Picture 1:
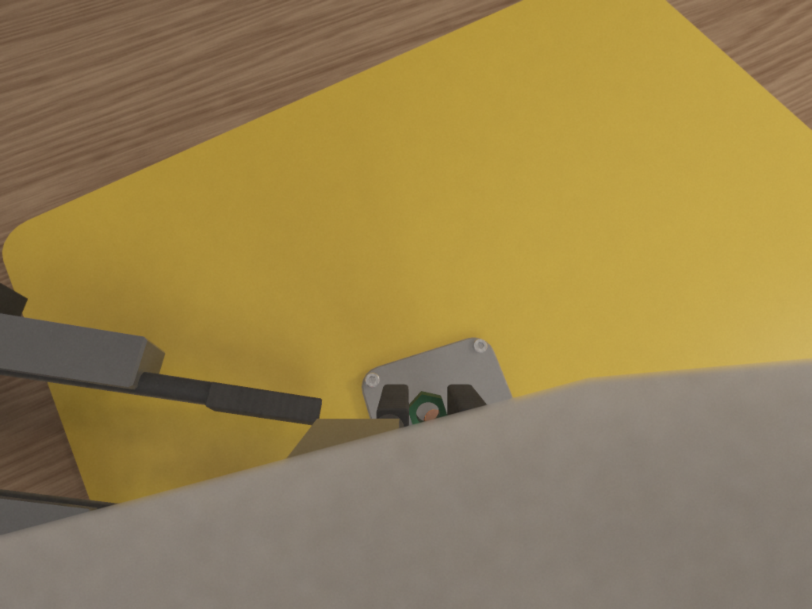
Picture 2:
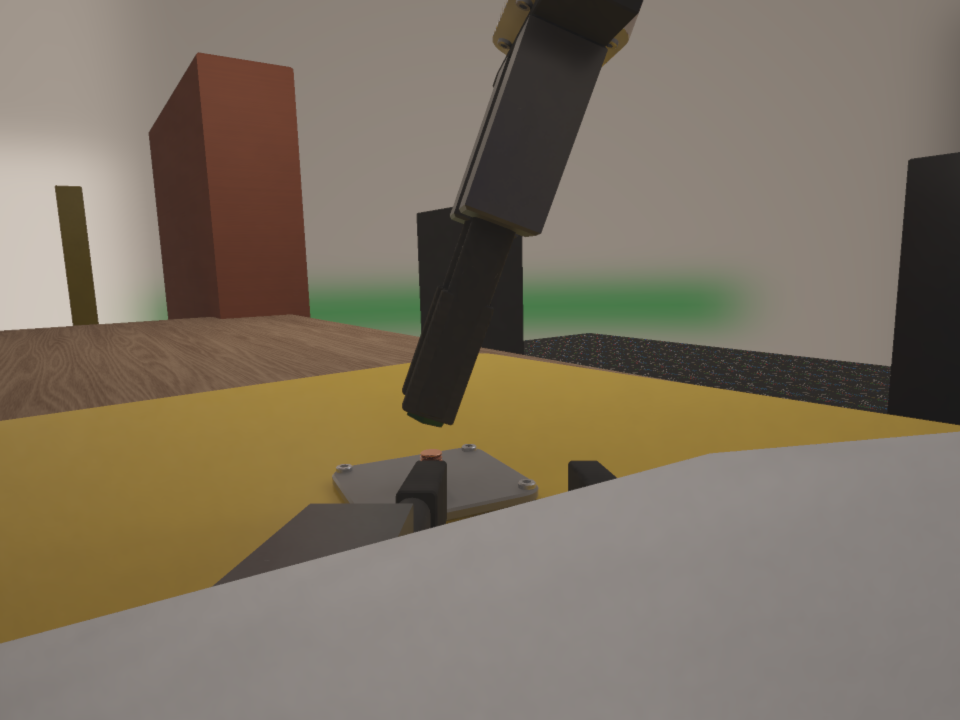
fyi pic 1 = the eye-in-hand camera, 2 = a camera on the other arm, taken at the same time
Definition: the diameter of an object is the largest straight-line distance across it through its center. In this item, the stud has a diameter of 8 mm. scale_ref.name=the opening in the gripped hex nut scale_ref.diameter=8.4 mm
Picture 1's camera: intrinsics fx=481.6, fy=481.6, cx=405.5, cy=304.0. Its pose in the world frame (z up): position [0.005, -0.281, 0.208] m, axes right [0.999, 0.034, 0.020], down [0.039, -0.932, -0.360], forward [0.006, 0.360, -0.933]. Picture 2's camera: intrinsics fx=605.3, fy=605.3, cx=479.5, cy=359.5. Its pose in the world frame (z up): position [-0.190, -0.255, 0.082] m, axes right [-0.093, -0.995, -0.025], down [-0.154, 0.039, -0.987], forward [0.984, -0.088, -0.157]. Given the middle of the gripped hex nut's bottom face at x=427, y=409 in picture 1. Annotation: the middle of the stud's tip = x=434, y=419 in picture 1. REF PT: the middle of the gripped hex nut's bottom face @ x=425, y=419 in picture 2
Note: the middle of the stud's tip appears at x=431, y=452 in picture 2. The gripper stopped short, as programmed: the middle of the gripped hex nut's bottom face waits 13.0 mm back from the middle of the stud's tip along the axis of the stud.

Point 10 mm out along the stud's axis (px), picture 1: x=436, y=415
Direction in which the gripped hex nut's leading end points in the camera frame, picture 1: [0.00, 0.00, 1.00]
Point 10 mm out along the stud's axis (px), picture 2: x=430, y=424
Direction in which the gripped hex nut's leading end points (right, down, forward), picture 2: [-0.34, 0.93, 0.12]
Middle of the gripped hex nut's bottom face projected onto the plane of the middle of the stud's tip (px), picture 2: x=427, y=455
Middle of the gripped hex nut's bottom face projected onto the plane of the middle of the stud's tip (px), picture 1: x=425, y=415
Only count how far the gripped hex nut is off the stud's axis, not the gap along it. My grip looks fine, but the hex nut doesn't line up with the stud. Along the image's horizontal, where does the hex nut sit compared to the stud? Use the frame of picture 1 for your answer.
To the left of it.
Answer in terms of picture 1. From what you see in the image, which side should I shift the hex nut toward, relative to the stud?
The right
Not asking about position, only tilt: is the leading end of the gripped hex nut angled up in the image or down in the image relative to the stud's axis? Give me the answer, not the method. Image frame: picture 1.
Up
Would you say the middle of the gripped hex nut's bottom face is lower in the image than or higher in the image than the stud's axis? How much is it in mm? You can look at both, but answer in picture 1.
1.6 mm higher
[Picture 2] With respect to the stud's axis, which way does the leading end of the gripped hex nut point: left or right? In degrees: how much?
21° left
